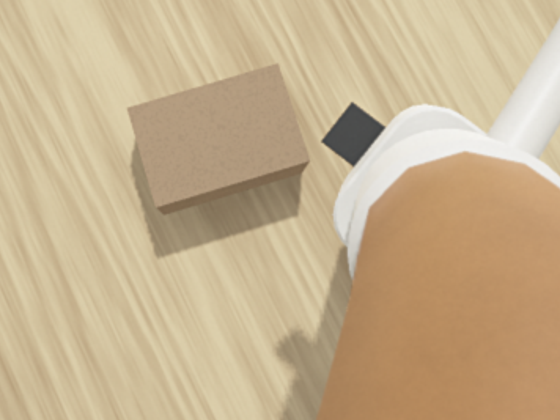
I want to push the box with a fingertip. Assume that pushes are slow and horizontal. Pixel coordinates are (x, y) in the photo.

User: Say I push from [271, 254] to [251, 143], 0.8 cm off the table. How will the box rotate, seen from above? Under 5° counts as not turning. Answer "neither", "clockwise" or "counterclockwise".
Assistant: counterclockwise
